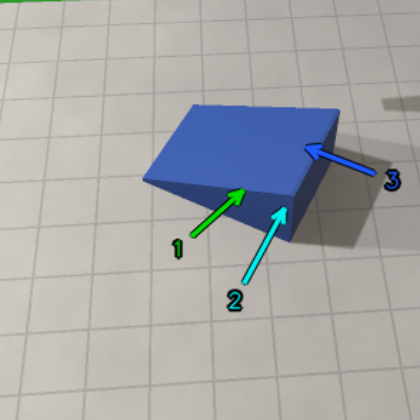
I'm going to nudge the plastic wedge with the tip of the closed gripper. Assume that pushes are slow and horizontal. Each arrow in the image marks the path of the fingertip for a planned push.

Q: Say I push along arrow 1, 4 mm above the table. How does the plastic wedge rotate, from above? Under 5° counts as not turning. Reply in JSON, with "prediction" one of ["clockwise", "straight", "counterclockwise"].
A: {"prediction": "straight"}
